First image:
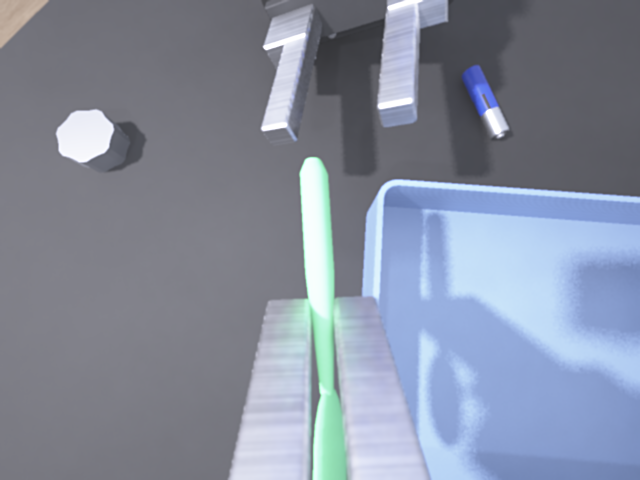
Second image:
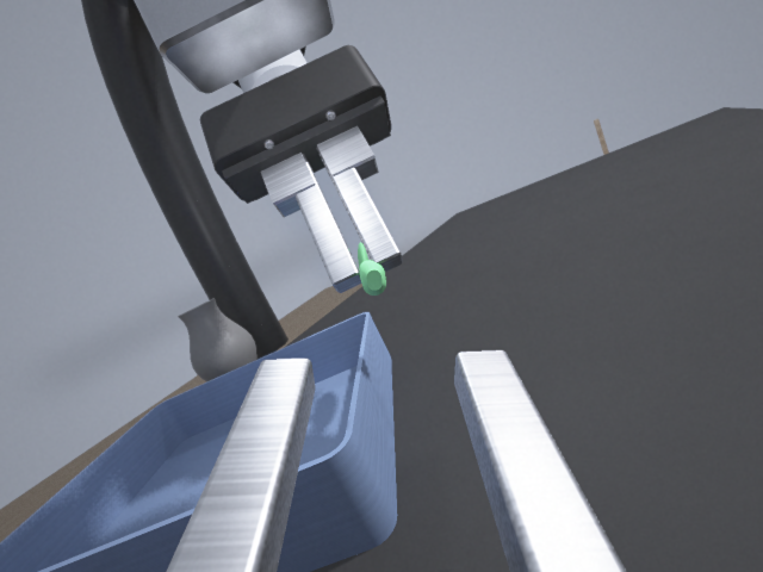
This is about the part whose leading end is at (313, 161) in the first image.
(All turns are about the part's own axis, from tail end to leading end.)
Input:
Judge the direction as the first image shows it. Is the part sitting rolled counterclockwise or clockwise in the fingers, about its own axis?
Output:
counterclockwise
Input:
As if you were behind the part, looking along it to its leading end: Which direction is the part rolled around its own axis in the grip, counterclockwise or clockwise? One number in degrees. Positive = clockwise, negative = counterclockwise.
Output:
-17
